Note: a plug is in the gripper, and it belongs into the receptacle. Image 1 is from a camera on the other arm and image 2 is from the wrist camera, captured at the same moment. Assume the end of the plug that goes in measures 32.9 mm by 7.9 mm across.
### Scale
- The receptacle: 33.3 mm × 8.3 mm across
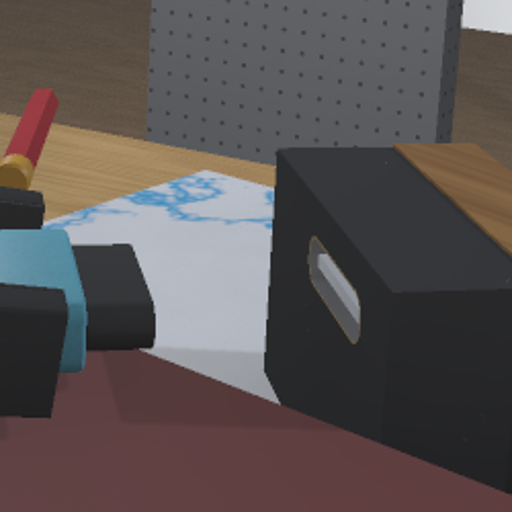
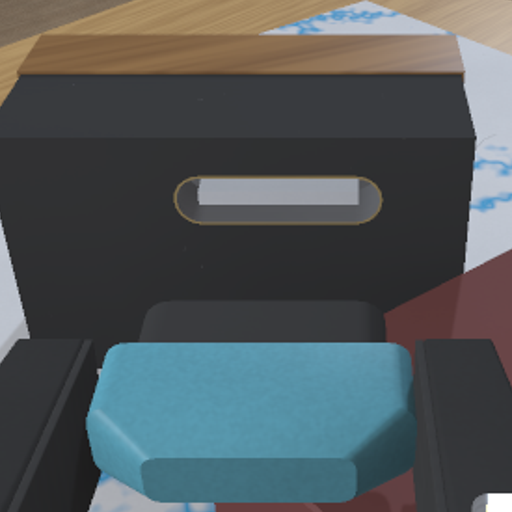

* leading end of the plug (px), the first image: (141, 293)
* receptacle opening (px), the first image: (333, 287)
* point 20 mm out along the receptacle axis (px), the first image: (217, 290)
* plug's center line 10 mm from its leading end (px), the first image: (80, 295)
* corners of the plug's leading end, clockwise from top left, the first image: (129, 238), (156, 308), (154, 356), (128, 280)
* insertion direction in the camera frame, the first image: [0.97, 0.01, 0.25]
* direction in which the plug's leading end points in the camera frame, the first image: [0.97, 0.01, 0.25]
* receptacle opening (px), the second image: (278, 200)
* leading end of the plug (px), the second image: (265, 323)
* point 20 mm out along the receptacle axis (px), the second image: (271, 270)
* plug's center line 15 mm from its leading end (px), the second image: (257, 396)
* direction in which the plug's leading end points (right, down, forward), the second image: [0.00, -0.60, 0.80]
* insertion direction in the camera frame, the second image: [0.00, -0.60, 0.80]
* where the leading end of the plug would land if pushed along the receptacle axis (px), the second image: (277, 201)
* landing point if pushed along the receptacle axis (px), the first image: (333, 287)
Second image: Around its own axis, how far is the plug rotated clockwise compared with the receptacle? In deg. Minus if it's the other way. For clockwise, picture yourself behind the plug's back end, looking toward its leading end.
0
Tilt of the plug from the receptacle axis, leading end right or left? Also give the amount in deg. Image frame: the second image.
0°
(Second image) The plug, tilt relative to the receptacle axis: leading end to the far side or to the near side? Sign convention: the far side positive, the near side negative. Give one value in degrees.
0
